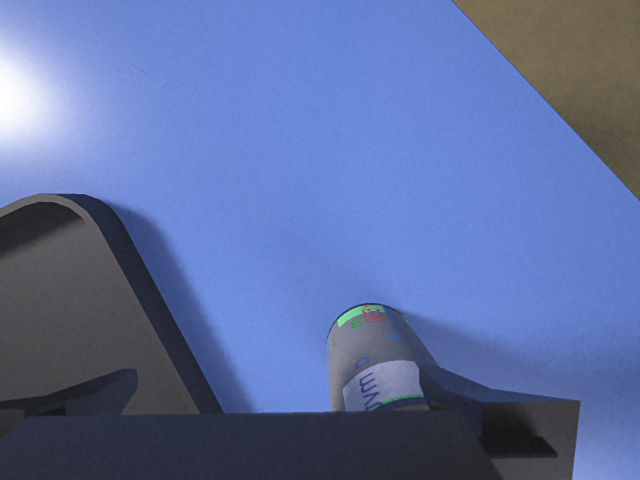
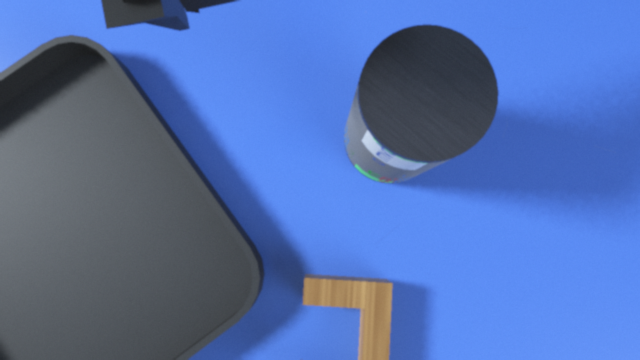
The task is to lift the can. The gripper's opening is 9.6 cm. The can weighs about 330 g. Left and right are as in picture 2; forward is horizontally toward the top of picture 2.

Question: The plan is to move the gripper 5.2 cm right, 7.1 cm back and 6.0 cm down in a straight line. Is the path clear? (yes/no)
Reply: no
